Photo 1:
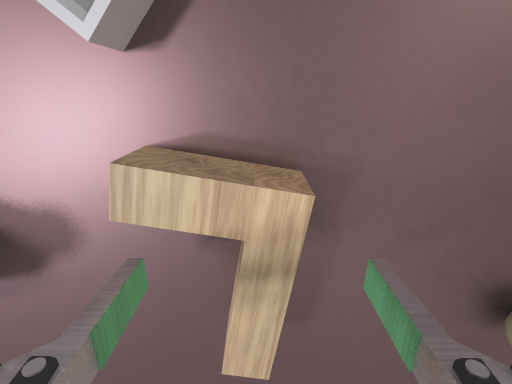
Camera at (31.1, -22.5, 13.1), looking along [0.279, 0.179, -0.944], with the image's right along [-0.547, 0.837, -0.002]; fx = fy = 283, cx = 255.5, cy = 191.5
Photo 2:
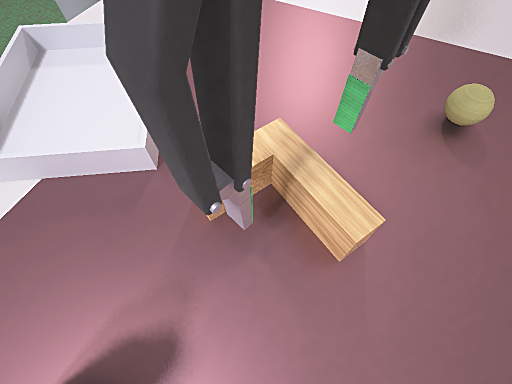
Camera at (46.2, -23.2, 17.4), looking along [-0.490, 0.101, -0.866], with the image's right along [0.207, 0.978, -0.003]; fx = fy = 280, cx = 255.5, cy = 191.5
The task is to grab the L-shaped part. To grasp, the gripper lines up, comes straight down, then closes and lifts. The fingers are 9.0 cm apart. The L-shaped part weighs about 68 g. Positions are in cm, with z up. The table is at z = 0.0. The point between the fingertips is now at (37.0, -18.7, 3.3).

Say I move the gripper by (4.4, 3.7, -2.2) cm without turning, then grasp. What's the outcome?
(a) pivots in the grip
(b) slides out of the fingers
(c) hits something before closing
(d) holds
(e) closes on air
d

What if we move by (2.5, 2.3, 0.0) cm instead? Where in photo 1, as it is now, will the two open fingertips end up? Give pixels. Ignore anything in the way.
(169, 336) and (369, 336)

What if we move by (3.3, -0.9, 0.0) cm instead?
(94, 316) and (300, 317)

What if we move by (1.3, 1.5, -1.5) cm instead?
(174, 288) and (361, 289)

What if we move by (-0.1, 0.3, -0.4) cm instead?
(157, 267) and (369, 268)

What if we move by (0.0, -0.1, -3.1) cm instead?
(165, 235) and (341, 236)

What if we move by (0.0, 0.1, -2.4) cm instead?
(166, 244) and (349, 245)

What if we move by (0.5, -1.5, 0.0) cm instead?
(107, 265) and (329, 266)
